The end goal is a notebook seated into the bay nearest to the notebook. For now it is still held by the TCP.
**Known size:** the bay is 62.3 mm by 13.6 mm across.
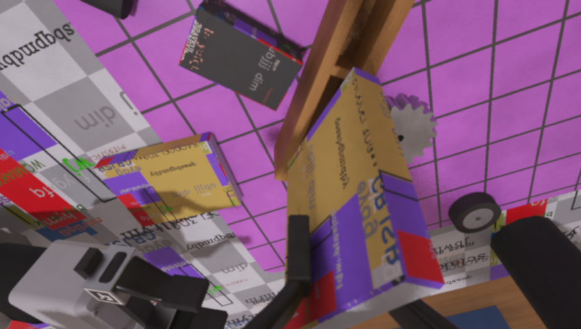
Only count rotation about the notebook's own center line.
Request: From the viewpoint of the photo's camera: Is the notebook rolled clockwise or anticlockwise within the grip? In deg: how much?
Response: clockwise, 26°

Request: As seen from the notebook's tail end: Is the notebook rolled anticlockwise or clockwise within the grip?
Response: clockwise

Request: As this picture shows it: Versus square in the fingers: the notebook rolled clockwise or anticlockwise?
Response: clockwise

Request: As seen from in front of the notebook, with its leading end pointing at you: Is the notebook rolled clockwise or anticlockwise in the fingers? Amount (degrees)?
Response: anticlockwise, 26°
